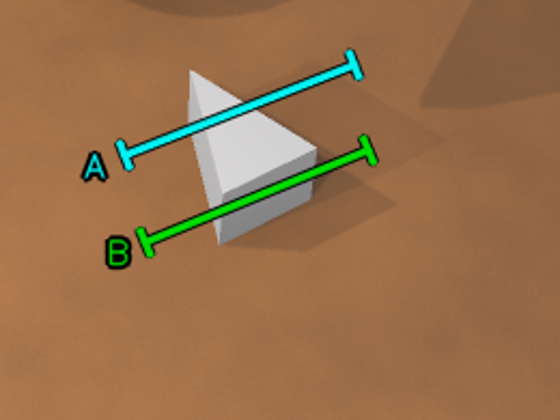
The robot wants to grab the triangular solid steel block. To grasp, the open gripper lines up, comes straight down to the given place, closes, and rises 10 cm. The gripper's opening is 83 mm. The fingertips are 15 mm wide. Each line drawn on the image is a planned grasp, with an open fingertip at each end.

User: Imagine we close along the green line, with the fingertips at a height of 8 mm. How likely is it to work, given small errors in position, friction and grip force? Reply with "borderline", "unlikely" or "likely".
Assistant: likely
